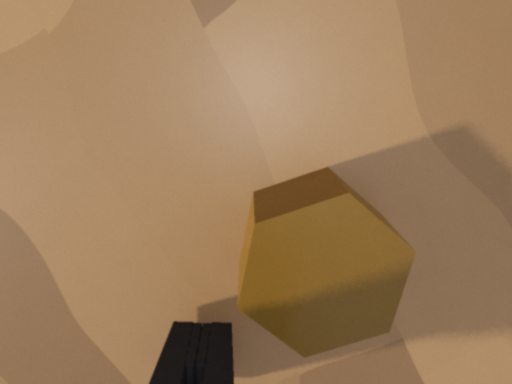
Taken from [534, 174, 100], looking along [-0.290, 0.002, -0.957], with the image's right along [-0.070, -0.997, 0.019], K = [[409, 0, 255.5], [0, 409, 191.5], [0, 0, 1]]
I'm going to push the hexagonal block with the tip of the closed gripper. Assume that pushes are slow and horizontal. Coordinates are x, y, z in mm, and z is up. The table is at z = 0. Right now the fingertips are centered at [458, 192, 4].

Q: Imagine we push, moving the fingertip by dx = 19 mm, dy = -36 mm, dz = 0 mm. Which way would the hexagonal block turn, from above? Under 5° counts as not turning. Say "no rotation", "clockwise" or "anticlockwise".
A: anticlockwise

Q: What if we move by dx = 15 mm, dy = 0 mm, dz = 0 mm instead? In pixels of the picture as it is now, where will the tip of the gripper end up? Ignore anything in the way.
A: [196, 311]

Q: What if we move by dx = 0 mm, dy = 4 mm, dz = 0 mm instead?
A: [186, 359]

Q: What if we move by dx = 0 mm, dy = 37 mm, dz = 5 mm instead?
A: [61, 380]
